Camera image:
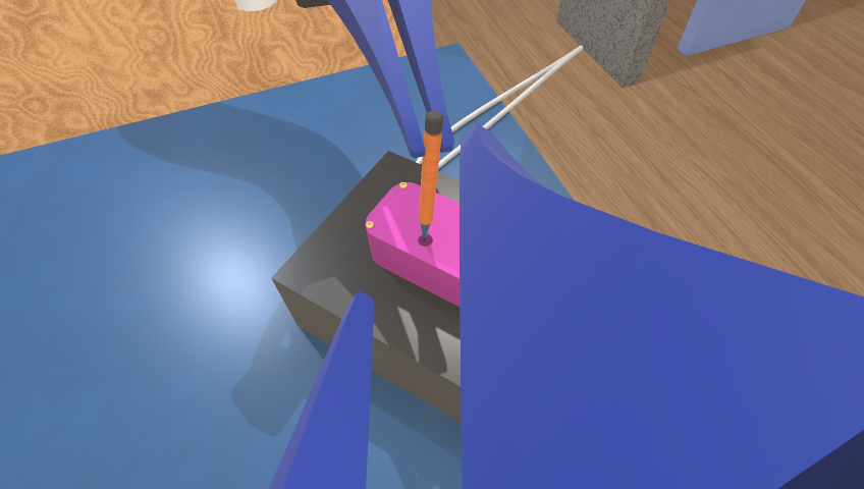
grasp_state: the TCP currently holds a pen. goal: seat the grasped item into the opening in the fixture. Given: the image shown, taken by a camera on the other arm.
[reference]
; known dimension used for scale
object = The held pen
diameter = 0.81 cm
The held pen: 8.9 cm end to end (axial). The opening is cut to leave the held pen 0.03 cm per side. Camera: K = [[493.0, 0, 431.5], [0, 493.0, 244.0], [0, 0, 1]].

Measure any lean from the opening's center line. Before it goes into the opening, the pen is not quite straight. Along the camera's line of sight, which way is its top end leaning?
Away from the camera
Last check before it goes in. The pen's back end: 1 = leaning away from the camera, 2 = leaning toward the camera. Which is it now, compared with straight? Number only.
1
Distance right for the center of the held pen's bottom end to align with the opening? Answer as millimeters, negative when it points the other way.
0.9
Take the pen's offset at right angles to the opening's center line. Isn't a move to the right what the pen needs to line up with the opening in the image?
Yes
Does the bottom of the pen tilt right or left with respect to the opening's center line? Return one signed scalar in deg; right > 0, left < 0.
-5
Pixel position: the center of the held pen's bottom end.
(423, 241)
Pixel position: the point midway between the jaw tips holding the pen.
(433, 152)
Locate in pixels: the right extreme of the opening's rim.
(432, 239)
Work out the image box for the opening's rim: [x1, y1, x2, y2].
[417, 234, 432, 246]
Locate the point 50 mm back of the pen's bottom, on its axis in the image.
(429, 178)
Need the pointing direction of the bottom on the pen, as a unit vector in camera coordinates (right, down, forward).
[-0.07, 0.62, 0.78]
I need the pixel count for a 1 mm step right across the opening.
1.7
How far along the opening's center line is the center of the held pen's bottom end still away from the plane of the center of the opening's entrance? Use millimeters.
1.2 mm
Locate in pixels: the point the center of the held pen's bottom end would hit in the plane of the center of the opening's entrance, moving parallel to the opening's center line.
(423, 242)
